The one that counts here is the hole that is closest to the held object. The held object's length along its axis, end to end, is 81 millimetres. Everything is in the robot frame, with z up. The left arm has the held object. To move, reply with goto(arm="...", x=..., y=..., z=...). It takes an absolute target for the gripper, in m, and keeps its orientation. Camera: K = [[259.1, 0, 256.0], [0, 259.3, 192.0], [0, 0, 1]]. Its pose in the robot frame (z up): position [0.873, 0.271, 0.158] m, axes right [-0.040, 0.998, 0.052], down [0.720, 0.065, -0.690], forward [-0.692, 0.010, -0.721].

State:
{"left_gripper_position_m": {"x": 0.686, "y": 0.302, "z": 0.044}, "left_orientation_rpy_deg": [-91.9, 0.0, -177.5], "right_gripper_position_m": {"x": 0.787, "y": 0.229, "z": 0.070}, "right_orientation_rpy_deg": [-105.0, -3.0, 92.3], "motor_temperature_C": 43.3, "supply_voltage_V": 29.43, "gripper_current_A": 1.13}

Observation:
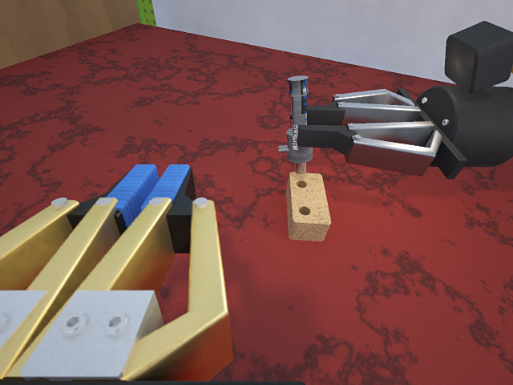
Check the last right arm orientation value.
[-105.0, -3.0, 92.3]

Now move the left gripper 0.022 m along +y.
goto(arm="left", x=0.686, y=0.324, z=0.044)
